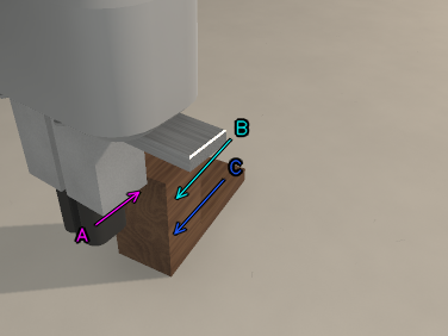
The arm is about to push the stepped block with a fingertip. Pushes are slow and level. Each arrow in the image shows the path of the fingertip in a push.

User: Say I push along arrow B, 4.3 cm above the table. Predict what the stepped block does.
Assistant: It slides, and turns clockwise by about 20° (seen from above).
